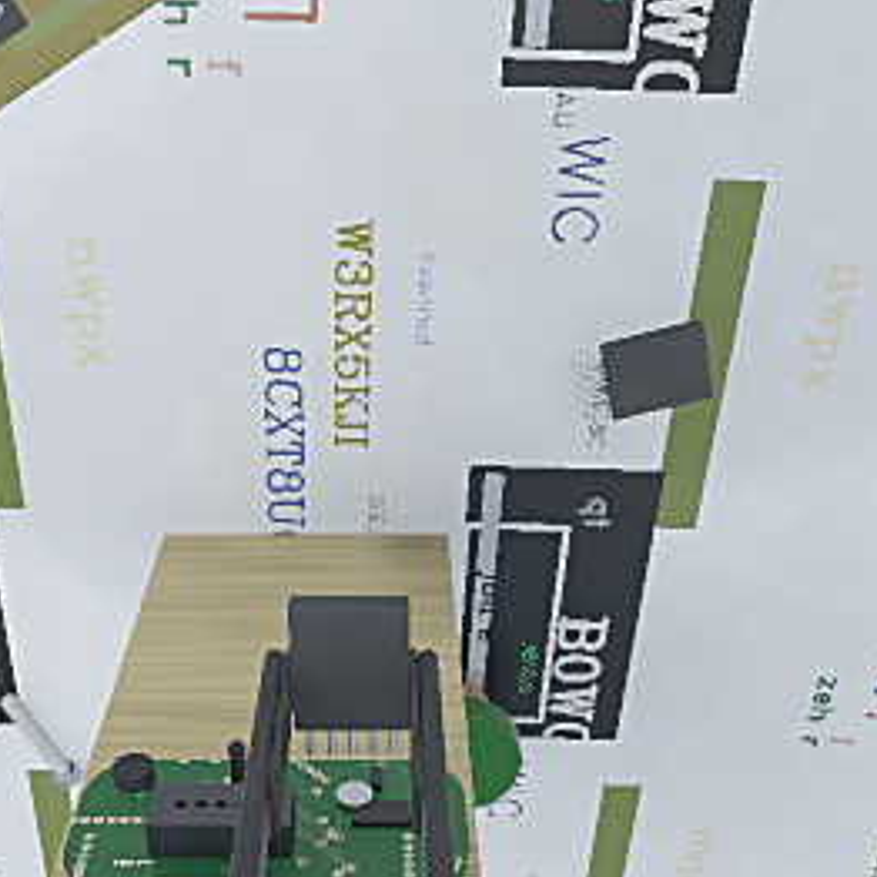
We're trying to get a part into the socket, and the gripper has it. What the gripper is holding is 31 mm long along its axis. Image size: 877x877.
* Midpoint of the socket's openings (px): [221, 803]
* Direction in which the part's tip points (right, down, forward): [0.00, 0.80, 0.60]

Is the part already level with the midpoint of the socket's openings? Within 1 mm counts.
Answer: No
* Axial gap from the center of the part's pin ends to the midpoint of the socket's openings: 11.0 mm
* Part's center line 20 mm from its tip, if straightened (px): [350, 656]
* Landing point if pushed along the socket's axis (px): [353, 802]
